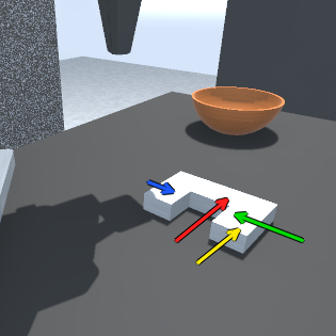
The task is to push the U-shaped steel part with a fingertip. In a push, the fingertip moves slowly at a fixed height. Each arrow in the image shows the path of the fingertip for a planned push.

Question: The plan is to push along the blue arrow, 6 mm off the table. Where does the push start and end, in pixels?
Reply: From (148, 182) to (172, 191)

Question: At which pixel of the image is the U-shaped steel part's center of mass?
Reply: (210, 205)

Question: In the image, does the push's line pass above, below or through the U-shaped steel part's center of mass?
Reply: Through it

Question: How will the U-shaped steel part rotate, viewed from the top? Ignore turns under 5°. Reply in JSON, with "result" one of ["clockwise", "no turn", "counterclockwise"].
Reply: {"result": "no turn"}
